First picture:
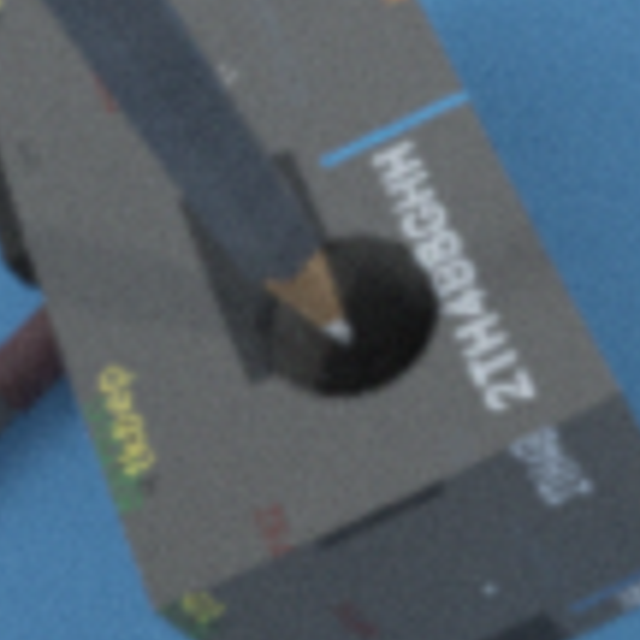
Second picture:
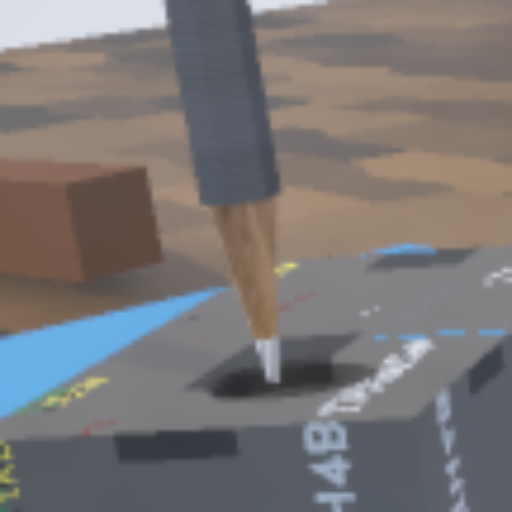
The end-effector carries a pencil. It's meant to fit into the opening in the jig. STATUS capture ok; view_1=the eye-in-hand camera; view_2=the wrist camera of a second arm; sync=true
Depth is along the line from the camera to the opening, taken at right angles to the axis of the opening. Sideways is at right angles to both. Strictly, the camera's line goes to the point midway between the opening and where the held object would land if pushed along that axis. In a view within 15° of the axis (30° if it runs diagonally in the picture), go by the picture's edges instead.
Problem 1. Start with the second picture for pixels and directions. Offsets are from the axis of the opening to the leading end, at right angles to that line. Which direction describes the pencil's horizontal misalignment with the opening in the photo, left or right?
Left
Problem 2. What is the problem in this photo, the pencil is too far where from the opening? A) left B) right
A
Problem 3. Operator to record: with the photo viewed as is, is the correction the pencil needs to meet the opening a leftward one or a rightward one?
Rightward
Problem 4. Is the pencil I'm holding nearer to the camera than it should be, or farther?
It's nearer than it should be.
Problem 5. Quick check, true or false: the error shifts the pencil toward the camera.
True
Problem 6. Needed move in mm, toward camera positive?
-1.4 mm
